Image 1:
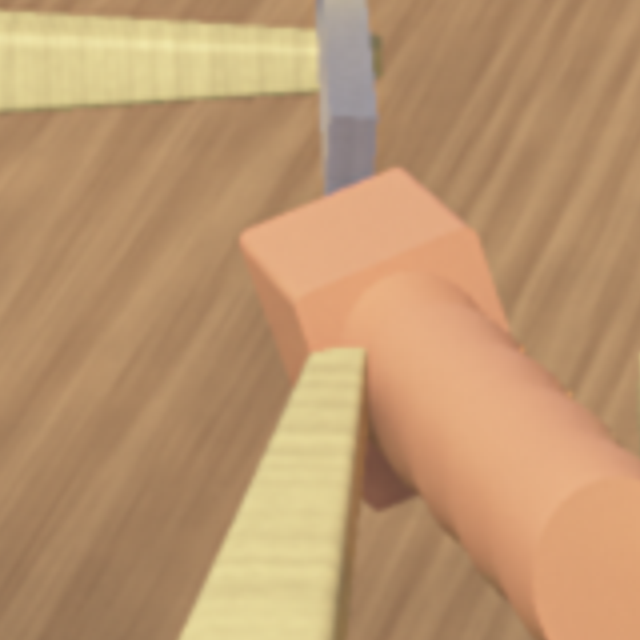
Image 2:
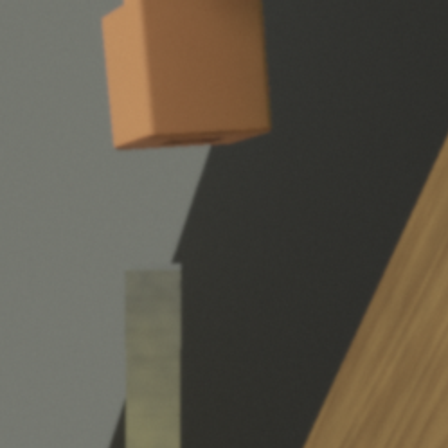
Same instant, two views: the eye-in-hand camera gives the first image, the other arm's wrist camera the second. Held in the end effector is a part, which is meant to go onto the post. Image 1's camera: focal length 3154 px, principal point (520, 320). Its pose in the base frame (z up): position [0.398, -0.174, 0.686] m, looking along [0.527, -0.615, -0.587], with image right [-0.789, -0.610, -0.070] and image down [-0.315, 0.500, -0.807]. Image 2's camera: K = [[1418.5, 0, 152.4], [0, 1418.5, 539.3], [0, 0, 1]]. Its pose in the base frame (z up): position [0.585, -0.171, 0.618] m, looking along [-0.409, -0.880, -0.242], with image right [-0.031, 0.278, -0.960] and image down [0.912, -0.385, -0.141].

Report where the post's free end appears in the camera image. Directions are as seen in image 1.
(350, 162)
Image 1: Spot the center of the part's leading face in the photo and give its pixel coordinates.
(356, 301)
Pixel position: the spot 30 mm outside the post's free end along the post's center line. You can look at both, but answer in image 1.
(364, 370)
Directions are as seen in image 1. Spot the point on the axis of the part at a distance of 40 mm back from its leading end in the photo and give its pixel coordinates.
(609, 571)
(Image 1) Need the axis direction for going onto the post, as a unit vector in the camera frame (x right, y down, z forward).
[-0.07, -0.38, 0.92]
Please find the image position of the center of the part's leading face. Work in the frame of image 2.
(192, 141)
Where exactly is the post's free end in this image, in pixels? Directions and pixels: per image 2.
(152, 266)
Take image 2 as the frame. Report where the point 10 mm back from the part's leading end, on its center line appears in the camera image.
(182, 31)
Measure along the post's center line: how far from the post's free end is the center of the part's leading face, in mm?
12.0 mm
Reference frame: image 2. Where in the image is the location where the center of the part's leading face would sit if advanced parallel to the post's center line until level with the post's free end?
(190, 265)
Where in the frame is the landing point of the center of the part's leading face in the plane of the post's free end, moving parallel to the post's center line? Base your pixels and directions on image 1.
(351, 223)
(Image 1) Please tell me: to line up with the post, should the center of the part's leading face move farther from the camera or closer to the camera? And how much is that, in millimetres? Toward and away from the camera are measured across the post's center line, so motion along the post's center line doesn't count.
closer, 3.7 mm
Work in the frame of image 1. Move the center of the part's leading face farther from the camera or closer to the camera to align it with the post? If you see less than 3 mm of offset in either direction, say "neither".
closer
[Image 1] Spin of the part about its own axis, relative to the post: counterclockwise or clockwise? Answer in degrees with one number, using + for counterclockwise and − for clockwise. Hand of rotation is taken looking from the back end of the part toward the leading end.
22
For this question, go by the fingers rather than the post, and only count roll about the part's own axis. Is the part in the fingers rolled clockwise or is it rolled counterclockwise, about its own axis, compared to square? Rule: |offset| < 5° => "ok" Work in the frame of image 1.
counterclockwise
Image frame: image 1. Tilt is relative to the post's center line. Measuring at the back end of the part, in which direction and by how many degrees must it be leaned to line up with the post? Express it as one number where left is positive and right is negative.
+14°
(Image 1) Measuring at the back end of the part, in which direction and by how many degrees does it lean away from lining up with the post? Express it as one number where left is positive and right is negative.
-14°
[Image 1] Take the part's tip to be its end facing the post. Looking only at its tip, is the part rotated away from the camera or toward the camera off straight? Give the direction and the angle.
Away from the camera, 4°
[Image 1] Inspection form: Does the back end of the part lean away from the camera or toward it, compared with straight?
The back end leans 4° toward the camera.
